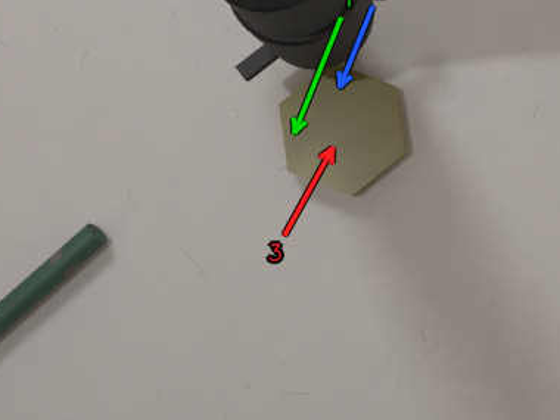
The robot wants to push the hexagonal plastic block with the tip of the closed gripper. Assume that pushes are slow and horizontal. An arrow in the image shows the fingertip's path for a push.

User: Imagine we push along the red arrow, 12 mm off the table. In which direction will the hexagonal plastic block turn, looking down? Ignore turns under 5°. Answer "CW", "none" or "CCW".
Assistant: none

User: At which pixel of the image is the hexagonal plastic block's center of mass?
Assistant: (343, 129)

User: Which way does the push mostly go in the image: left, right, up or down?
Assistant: up

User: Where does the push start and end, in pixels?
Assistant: From (285, 234) to (332, 148)
